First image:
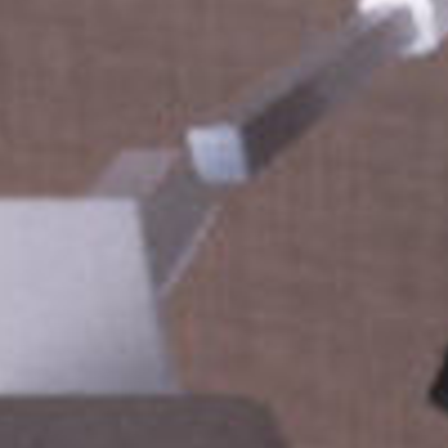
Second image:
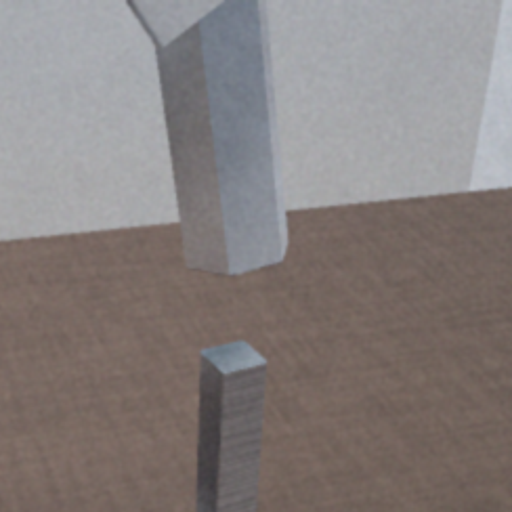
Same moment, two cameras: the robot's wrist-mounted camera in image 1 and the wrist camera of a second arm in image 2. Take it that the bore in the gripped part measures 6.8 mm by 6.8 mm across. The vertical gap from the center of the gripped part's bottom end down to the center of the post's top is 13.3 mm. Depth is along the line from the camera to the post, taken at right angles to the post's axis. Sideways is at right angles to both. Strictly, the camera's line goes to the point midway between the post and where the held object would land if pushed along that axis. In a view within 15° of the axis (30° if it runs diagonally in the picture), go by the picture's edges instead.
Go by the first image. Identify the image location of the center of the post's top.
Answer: [217, 155]
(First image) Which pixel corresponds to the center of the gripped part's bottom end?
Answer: [162, 195]
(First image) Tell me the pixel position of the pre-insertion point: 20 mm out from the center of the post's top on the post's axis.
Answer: [129, 220]
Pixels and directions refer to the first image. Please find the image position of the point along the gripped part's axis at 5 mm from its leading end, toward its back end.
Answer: [144, 219]
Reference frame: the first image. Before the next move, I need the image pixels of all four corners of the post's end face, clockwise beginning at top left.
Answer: [187, 130], [237, 127], [248, 180], [198, 182]
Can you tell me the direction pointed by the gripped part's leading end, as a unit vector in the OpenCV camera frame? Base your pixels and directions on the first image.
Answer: [0.45, -0.41, 0.79]
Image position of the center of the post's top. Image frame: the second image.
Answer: [233, 356]
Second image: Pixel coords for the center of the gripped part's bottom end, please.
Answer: [238, 256]
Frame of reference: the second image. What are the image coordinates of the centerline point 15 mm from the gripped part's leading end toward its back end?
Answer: [222, 125]
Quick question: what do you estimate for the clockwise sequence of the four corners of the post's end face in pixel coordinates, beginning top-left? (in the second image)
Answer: [199, 350], [243, 340], [268, 362], [223, 373]
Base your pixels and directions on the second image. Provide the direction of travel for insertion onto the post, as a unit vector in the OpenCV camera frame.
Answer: [-0.02, 0.80, 0.60]
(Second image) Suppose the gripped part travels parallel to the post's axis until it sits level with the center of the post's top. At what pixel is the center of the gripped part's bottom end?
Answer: [233, 357]
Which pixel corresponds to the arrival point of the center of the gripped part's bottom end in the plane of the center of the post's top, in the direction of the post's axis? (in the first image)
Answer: [218, 154]
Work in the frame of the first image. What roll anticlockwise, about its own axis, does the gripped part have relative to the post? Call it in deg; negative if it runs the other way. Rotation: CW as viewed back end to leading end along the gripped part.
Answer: -7
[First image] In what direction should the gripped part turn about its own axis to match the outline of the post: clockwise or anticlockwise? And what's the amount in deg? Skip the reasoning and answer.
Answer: 7° anticlockwise
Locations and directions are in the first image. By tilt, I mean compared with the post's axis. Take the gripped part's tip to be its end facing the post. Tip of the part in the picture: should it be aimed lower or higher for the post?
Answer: lower
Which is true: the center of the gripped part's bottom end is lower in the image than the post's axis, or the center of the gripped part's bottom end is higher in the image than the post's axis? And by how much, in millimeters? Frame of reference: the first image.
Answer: 0.0 mm
